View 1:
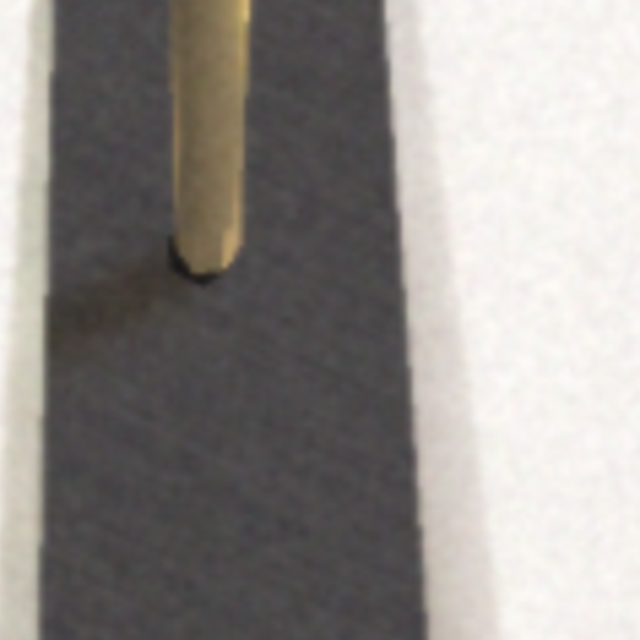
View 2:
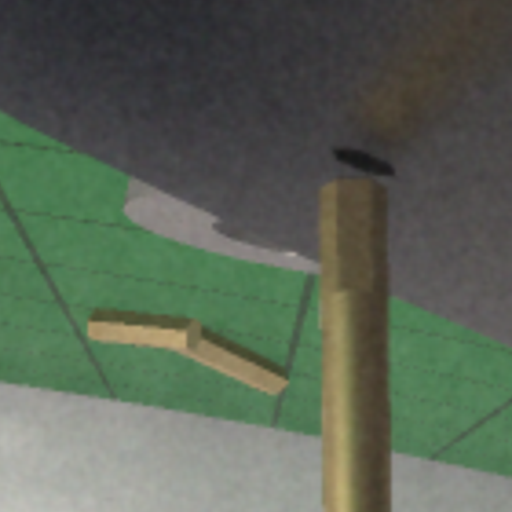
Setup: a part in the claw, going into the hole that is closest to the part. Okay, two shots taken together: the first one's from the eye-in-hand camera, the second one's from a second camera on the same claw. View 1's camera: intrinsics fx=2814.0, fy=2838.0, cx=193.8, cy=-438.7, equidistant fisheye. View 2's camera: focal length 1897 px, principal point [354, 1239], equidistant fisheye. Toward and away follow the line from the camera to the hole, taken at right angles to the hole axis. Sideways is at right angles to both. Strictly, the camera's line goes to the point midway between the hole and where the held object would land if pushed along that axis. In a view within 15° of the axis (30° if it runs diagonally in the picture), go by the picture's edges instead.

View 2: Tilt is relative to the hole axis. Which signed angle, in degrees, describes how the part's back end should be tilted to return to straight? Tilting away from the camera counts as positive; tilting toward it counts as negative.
+4°
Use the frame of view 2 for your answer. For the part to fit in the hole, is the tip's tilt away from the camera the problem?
Yes
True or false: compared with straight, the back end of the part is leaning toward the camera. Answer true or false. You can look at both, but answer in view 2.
true
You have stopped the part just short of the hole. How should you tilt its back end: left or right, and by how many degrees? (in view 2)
Left, 20°
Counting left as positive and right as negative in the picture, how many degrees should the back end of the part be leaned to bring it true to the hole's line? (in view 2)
20°
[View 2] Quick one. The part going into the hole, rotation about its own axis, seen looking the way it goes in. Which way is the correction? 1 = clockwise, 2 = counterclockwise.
1
